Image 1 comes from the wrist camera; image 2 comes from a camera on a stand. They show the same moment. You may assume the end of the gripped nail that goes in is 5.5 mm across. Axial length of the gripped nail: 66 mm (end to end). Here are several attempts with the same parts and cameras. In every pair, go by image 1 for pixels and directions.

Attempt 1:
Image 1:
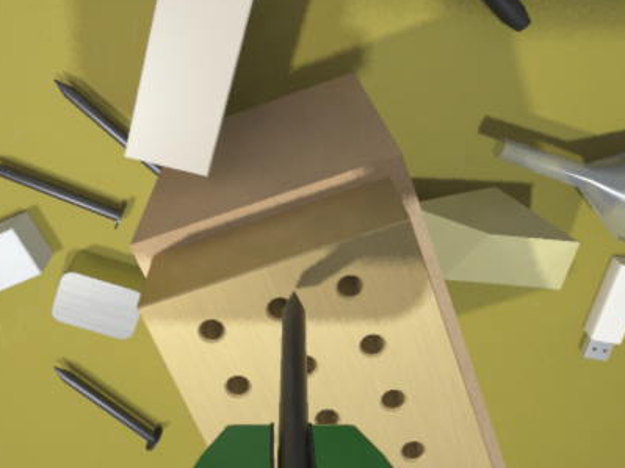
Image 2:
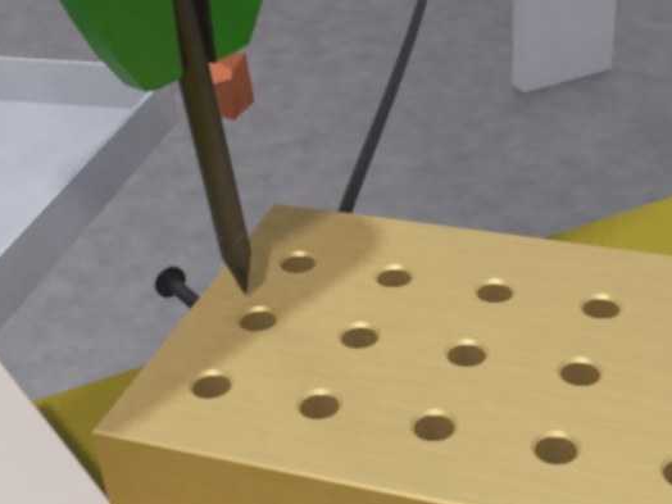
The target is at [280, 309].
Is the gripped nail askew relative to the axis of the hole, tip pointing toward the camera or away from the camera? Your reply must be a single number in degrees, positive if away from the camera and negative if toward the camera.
3.7
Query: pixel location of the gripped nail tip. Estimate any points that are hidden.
[293, 292]

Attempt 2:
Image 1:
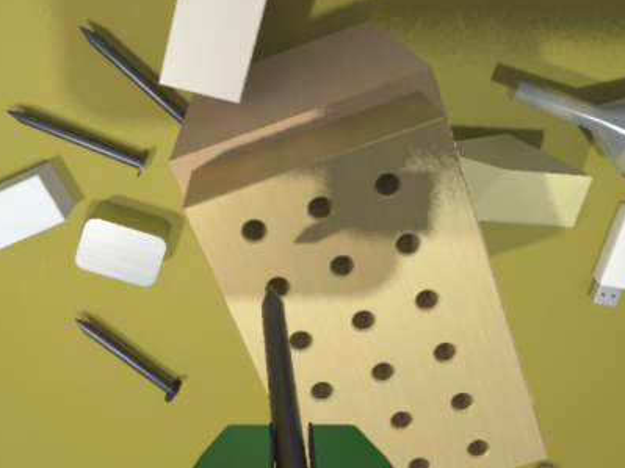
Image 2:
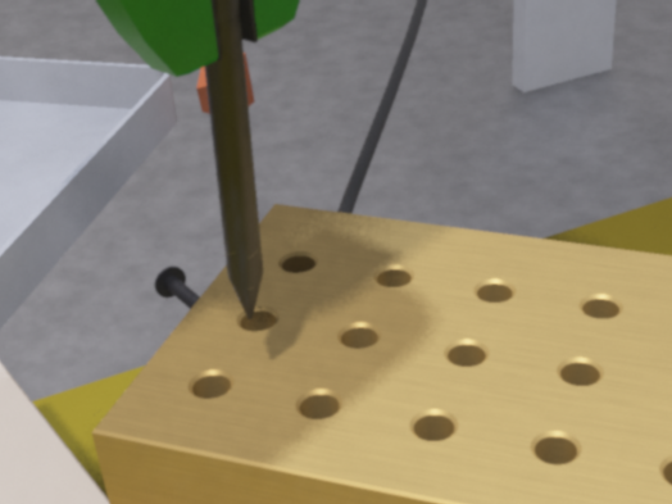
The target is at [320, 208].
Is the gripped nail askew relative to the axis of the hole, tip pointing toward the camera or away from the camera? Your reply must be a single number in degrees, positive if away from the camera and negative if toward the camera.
0.0
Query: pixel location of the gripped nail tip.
[270, 285]

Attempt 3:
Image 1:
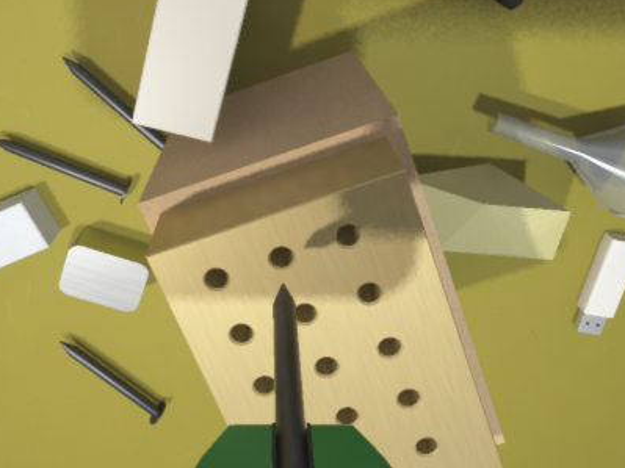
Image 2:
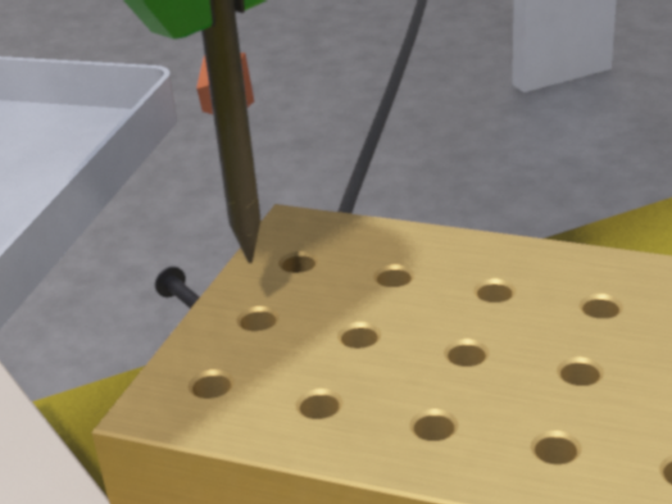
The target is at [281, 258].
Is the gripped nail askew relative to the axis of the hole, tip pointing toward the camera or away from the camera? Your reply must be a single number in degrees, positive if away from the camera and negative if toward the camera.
0.0
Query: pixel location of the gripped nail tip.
[283, 284]

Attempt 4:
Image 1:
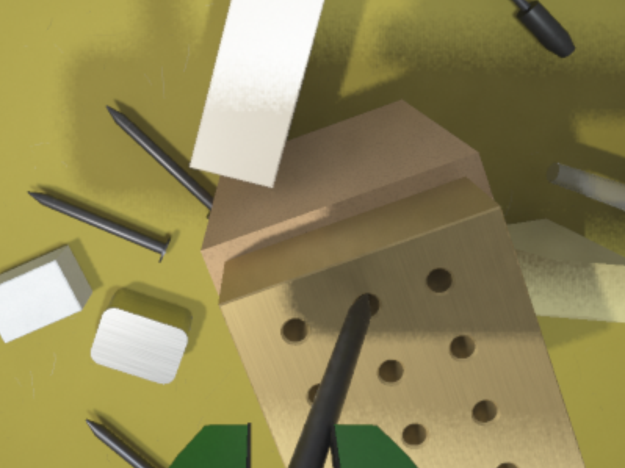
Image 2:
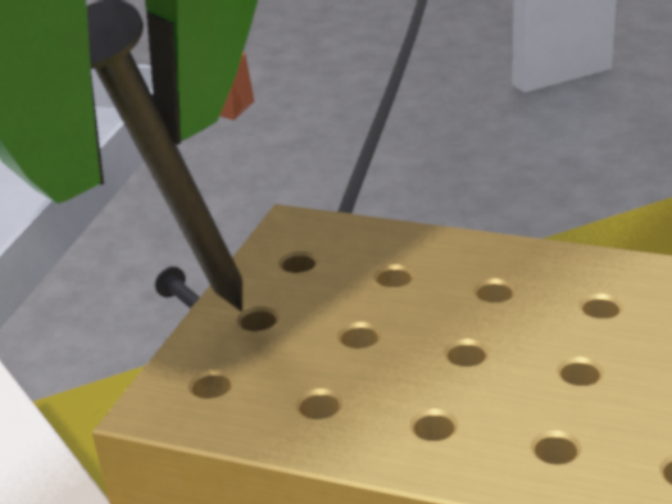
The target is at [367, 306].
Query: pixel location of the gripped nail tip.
[366, 294]
